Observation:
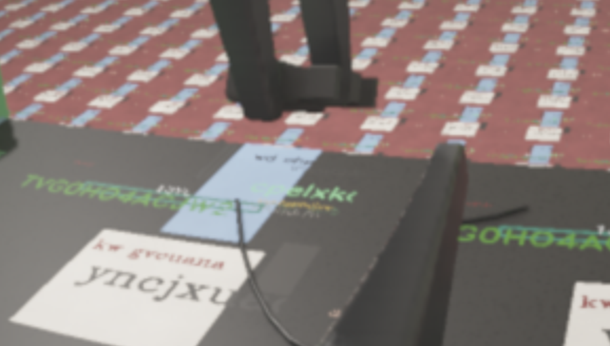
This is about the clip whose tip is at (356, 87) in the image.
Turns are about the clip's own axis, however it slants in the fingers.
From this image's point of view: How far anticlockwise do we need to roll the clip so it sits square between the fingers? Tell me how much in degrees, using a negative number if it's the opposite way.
+24
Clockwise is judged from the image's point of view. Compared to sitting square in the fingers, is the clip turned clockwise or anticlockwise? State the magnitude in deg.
clockwise, 24°
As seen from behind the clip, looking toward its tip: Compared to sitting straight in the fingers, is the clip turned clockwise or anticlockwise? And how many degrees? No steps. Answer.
anticlockwise, 24°
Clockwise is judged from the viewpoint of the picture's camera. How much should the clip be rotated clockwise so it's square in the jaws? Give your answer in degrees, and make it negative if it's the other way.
-24
